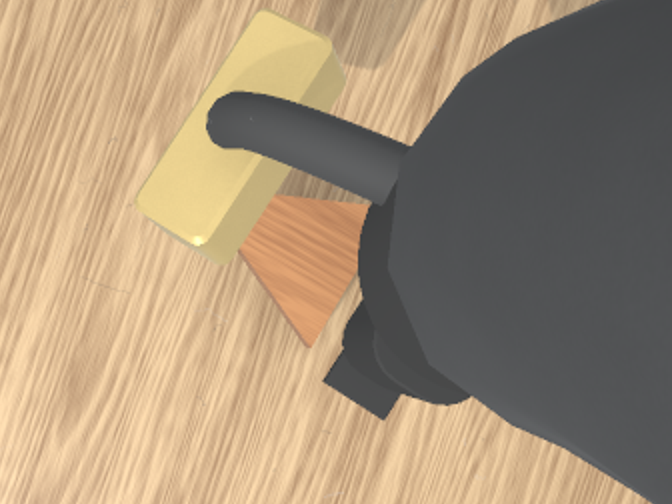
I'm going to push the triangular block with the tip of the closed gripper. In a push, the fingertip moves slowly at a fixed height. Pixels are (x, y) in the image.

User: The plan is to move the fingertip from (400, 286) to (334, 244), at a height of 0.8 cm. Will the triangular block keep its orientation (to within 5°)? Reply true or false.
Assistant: false
